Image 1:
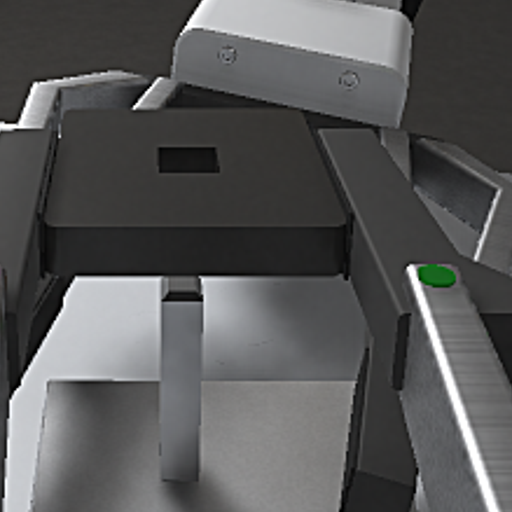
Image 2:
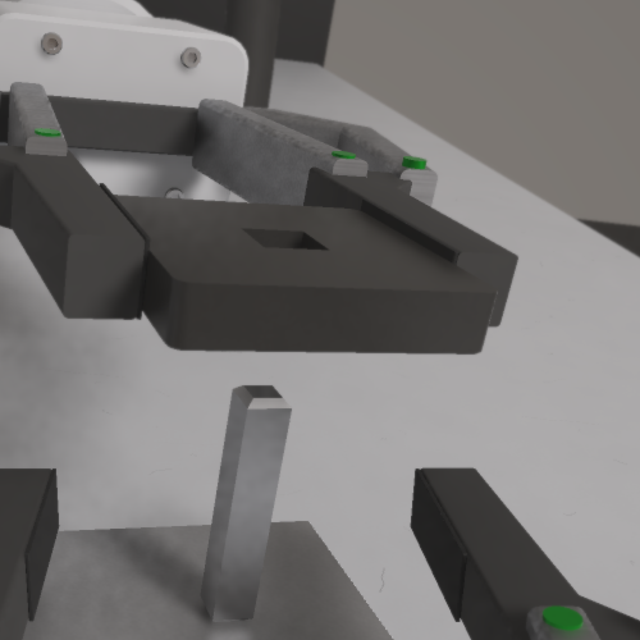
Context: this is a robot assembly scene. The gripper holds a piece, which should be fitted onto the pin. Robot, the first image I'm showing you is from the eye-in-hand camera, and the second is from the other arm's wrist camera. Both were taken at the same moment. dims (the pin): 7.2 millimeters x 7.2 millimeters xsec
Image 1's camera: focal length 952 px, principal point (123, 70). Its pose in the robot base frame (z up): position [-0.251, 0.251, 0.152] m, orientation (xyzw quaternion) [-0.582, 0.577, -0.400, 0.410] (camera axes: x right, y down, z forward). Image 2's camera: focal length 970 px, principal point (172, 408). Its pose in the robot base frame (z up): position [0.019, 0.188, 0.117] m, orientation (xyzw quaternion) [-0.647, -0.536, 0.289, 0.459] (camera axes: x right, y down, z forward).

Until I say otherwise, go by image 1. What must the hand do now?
It's lined up and straight, so guide it straight on.
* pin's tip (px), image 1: (181, 283)
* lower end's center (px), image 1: (187, 206)
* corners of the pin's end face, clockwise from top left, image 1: (167, 276), (194, 276), (196, 291), (168, 291)
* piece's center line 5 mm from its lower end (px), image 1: (187, 179)
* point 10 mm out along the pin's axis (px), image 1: (182, 233)
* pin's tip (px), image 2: (263, 391)
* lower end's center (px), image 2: (274, 296)
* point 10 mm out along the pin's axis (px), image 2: (273, 330)
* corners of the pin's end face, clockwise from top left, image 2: (243, 385), (272, 385), (283, 398), (253, 398)
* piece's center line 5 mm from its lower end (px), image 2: (280, 263)
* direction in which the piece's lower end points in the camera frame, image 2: [-0.12, 0.91, 0.41]
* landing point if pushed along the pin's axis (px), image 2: (258, 391)
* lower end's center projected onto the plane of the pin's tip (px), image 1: (185, 283)
